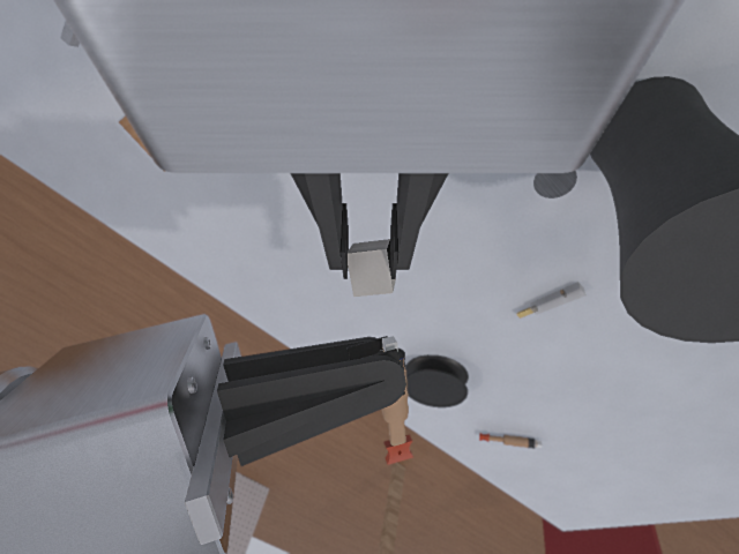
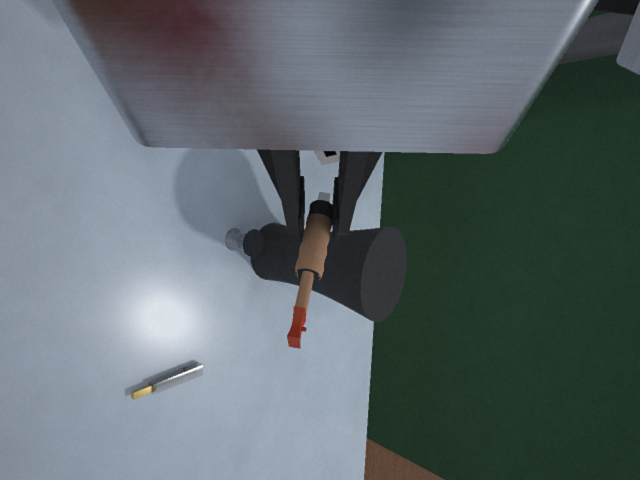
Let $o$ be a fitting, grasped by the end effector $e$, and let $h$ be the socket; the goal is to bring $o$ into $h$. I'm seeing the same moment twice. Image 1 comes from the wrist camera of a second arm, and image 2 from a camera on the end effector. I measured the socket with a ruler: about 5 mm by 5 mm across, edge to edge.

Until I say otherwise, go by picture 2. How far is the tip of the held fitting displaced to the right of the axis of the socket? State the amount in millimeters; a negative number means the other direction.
-1

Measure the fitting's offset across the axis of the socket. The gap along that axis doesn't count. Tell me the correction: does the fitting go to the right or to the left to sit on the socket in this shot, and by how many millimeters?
To the right, 1 millimeter

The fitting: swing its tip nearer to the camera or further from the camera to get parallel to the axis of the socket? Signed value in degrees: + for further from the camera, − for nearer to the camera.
-2

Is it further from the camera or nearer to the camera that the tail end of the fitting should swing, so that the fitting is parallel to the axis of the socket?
further

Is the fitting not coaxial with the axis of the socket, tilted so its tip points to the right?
yes

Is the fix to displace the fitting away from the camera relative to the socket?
No

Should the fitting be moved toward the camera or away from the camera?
toward the camera

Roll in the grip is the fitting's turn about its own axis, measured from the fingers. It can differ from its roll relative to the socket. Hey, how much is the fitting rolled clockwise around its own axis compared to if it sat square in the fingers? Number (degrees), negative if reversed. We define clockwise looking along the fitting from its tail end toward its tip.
0

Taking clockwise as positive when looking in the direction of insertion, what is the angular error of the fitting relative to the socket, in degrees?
22°

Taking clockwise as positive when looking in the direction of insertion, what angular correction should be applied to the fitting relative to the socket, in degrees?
-22°
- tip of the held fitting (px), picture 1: (389, 340)
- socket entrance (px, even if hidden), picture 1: (374, 288)
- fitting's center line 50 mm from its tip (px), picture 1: (397, 436)
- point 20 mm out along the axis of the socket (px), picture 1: (382, 337)
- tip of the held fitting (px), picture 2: (324, 195)
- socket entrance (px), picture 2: (329, 151)
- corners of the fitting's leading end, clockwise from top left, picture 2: (319, 191), (330, 193), (330, 200), (319, 198)
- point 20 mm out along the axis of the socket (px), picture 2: (327, 187)
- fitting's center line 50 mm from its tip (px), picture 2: (301, 306)
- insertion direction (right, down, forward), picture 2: [0.05, -0.86, 0.50]
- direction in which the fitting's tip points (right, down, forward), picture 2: [0.17, -0.83, 0.53]
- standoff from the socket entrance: 23 mm
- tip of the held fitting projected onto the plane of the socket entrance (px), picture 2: (326, 156)
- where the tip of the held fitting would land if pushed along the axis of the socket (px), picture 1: (381, 285)

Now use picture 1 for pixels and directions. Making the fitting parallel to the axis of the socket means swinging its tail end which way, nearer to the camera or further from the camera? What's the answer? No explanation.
nearer

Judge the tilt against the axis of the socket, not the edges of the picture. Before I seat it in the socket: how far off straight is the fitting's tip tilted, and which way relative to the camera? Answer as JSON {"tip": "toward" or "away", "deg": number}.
{"tip": "toward", "deg": 6}
